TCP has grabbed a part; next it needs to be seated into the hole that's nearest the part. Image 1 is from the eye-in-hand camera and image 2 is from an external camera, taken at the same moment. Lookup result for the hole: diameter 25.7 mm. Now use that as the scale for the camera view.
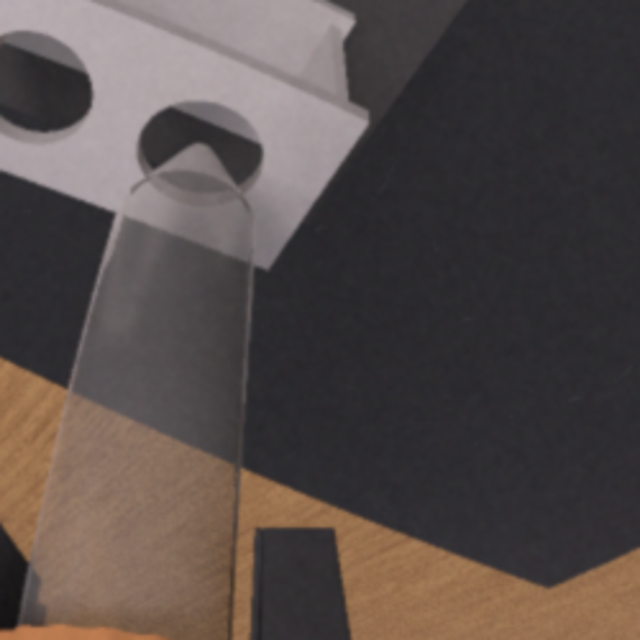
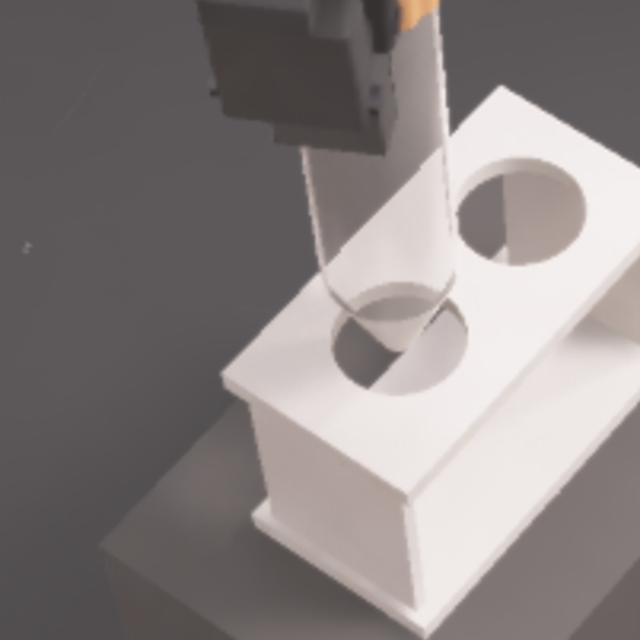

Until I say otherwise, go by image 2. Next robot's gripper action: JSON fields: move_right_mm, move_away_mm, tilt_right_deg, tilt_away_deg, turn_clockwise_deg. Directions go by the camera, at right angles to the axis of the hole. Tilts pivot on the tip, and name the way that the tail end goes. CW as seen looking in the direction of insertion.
{"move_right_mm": 0.1, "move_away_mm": -0.1, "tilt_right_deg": 0, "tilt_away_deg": 0, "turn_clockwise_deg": 0}
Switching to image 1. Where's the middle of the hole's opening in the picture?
(199, 155)
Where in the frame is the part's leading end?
(199, 156)
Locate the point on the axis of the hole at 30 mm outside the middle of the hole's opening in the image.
(180, 255)
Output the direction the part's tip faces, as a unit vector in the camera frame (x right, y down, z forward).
[0.00, -0.74, 0.68]
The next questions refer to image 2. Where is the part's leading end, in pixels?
(398, 337)
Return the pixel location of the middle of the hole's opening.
(399, 338)
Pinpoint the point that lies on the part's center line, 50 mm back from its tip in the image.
(378, 167)
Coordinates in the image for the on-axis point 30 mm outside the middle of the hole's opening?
(387, 239)
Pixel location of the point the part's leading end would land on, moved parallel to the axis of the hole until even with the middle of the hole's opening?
(398, 337)
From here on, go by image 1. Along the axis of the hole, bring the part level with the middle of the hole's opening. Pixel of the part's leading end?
(199, 156)
